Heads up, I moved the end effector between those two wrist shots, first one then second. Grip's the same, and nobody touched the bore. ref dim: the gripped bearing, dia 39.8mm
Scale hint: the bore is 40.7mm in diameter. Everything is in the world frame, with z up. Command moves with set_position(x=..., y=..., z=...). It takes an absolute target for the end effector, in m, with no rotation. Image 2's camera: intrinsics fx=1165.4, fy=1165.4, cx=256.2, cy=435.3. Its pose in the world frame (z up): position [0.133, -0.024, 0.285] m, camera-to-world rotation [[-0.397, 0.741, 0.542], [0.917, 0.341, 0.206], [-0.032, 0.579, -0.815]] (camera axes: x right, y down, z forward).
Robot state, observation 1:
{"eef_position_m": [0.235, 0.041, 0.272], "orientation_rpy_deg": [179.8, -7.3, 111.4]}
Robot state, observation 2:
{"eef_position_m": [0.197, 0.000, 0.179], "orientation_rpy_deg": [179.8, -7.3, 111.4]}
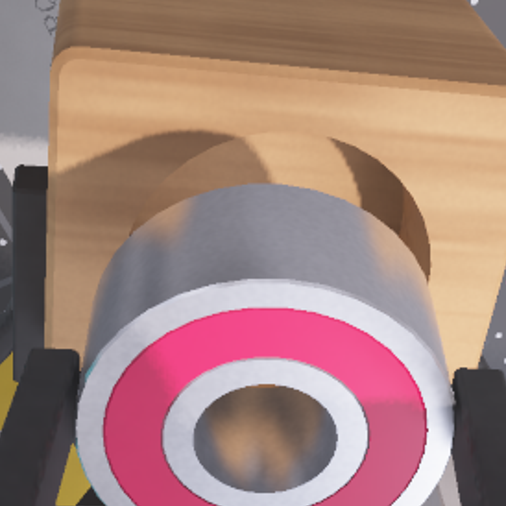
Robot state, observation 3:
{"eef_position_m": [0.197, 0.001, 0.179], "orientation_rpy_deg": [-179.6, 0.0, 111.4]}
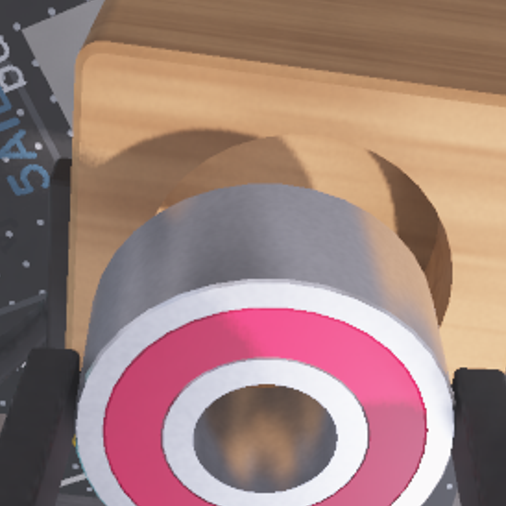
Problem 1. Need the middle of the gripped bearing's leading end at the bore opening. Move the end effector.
set_position(x=0.198, y=0.006, z=0.160)
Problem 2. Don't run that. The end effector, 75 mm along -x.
set_position(x=0.122, y=0.001, z=0.179)
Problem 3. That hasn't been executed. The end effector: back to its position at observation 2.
set_position(x=0.197, y=0.000, z=0.179)
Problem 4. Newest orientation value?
[-179.6, 0.0, 111.4]
